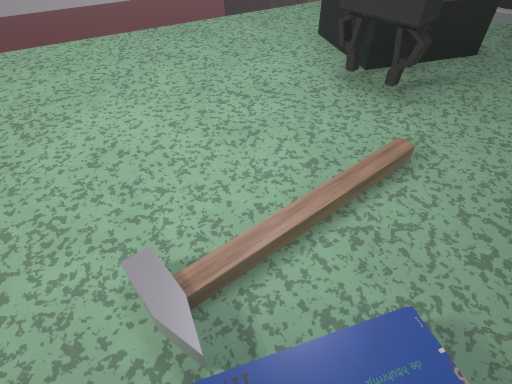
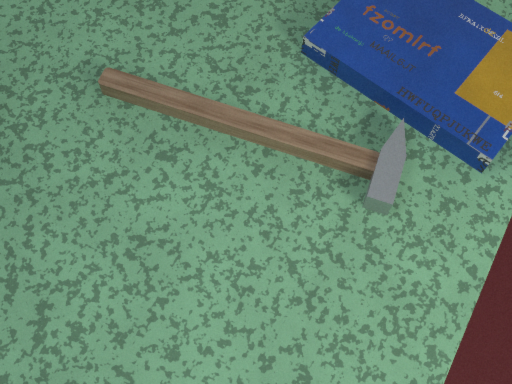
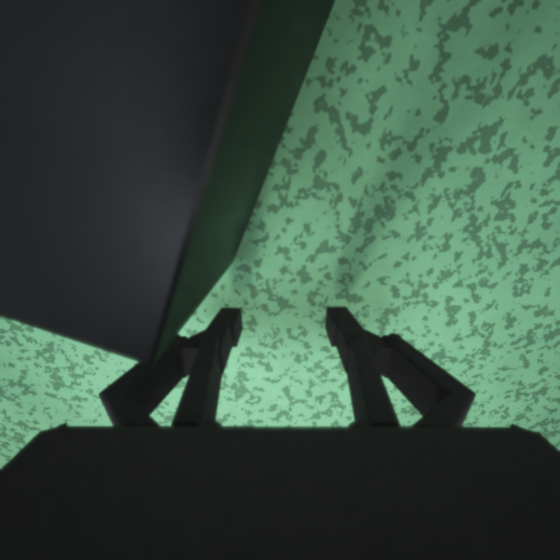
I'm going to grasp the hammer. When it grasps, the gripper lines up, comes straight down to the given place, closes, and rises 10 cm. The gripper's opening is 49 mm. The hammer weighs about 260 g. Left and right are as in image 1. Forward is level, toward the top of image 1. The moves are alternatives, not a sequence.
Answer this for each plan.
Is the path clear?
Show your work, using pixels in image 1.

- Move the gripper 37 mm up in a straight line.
Path of the gripper's tip: [370, 76] to [377, 46]
Height above the table: 10 mm to 47 mm
Nothing is in the way.
Answer: Yes

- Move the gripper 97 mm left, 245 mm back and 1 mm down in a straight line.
Path of the gripper's tip: [370, 76] to [325, 211]
Height above the table: 10 mm to 9 mm
After 150 mm, a finger hits the hammer at [380, 148].
Answer: No
